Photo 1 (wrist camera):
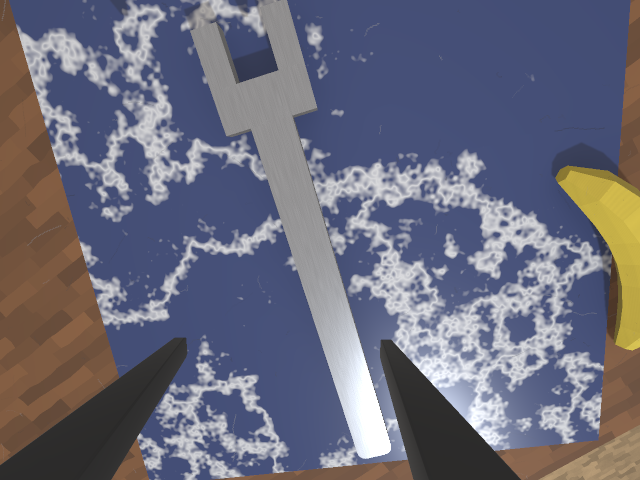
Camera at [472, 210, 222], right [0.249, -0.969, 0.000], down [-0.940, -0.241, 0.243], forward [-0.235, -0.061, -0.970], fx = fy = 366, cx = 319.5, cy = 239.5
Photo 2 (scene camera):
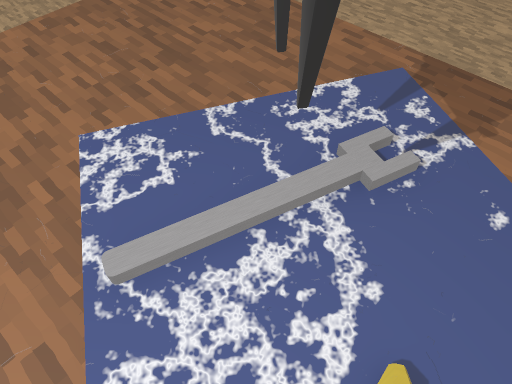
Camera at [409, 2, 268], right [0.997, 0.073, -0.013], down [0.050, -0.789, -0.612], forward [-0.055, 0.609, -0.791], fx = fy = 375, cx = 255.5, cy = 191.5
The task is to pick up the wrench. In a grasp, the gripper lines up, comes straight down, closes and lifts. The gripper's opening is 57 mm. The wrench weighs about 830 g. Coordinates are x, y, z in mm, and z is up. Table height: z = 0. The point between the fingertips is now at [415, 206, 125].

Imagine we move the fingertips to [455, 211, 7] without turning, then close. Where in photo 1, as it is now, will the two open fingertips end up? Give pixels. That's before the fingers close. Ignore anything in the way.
[261, 176] and [359, 177]

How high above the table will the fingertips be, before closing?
7 mm

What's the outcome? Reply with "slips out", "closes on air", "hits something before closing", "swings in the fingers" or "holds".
swings in the fingers

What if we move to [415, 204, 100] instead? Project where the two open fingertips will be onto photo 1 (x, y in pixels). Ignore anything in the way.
[215, 310] and [373, 312]

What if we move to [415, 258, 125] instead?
[4, 304] and [204, 306]

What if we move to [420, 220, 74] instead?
[197, 263] and [332, 264]

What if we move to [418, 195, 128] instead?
[220, 350] and [420, 352]
